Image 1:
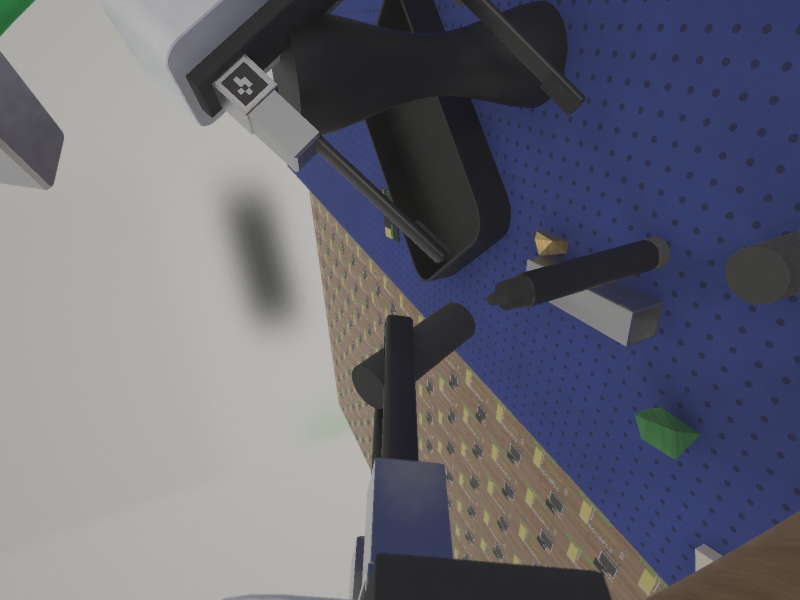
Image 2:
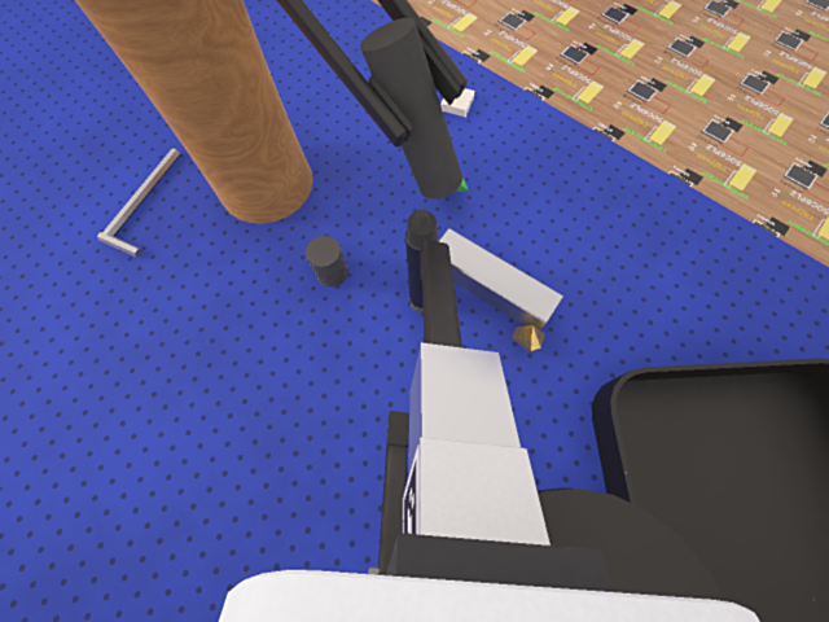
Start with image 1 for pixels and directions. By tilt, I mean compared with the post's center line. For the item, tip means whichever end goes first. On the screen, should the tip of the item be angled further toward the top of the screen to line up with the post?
No
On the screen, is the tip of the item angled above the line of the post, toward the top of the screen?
Yes
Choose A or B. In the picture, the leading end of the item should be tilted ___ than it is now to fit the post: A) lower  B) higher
A
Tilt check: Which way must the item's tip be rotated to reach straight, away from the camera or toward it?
The tip must be rotated 20.3° toward the camera.
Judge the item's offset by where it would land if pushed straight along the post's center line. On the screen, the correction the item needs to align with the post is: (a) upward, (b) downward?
(a) upward
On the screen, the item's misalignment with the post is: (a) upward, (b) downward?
(b) downward
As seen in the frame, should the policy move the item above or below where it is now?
Above
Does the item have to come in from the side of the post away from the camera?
Yes
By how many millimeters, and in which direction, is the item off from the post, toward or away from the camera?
7.1 mm away from the camera
